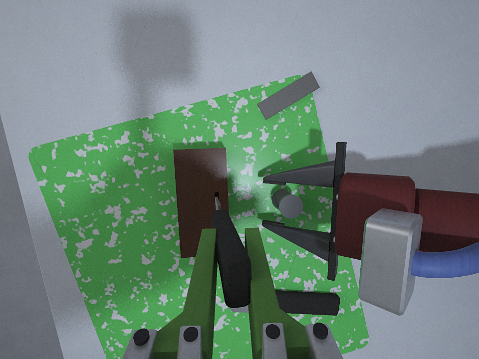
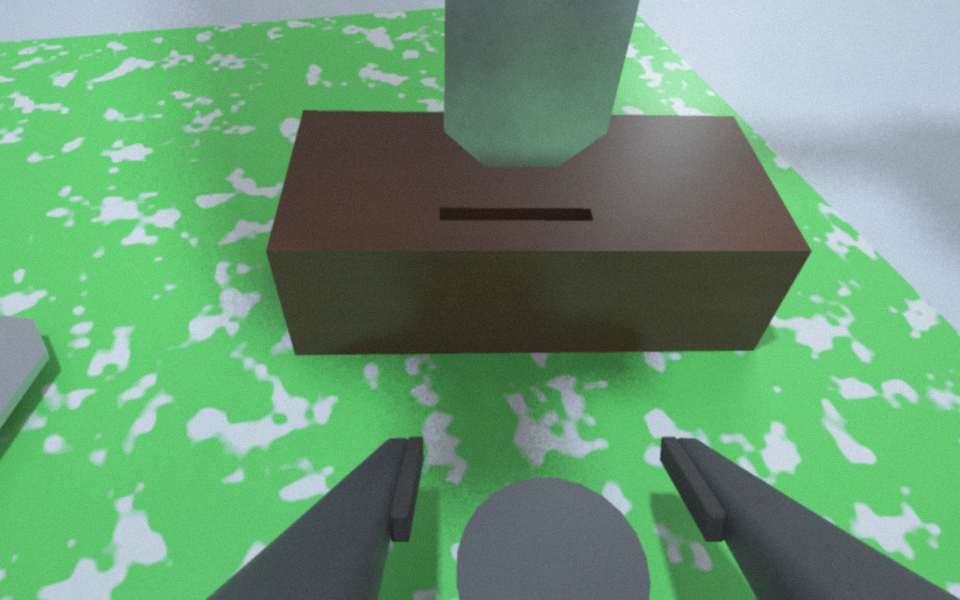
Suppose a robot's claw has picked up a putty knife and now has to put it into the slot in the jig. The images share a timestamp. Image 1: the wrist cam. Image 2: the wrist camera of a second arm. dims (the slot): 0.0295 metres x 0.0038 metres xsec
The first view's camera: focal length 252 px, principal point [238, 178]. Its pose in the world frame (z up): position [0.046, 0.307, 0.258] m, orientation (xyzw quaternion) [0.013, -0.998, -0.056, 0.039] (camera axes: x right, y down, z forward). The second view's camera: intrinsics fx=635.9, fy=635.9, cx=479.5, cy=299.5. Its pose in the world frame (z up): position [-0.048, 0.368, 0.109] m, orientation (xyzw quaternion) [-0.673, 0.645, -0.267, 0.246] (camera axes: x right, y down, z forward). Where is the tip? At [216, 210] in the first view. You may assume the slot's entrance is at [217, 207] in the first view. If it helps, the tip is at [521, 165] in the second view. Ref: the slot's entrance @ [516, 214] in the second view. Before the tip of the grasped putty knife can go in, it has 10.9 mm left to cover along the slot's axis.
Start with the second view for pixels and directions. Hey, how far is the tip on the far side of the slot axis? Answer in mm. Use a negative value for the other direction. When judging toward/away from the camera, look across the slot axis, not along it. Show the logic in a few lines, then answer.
The second view: tip at [521, 165], slot at [516, 214]
The first view: tip at [216, 210], slot at [217, 207]
Let g be the gap along the axis, d the offset away from the second view's camera, and s the offset to the right in the second view
s ≈ -0.1 mm
In the second view it looks 8.8 mm out along the axis: 0.77 g + 0.64 d = 8.8
In the first view it looks -0.7 mm across the axis (right is positive): -1.0 d + 0.07 s = -0.7
Solving: g = 10.9 mm, d = 0.7 mm
Final answer: 0.7
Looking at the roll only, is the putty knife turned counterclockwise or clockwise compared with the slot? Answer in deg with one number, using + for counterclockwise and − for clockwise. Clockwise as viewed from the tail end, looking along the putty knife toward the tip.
1
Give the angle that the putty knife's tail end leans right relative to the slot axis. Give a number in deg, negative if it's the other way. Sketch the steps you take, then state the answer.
Tip at [521, 165]
20 mm back along its center line: [533, 64]
If it were straight, that would be at [532, 59]
The difference has a component of 1.7 px right
At about 6.41 px/mm, that's 1.7 / 6.41 = 0.3 mm
Its tail end leans asin(0.3 / 20) = 1° that way, so its tip points left
Final answer: 1
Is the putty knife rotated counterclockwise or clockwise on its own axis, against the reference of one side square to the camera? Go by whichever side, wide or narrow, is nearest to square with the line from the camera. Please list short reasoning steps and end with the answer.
Across its tip, its midline runs from [485, 164] to [556, 165]
Square to the camera, that would run from [485, 160] to [557, 169]
So it's rolled about 10° counterclockwise
Final answer: Counterclockwise
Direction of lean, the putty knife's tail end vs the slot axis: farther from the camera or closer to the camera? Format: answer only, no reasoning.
Closer
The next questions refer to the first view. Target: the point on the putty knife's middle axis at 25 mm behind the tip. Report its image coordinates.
[218, 218]
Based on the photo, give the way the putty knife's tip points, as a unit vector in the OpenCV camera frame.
[-0.16, -0.11, 0.98]
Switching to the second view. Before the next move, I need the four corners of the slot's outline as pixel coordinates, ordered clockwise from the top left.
[439, 207], [590, 208], [593, 220], [439, 220]
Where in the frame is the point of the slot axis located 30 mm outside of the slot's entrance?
[532, 66]
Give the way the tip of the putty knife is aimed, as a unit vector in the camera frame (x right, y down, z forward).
[-0.05, 0.61, 0.79]
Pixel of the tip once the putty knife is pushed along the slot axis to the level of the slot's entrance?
[516, 211]
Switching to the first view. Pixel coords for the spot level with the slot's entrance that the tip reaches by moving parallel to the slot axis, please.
[216, 208]
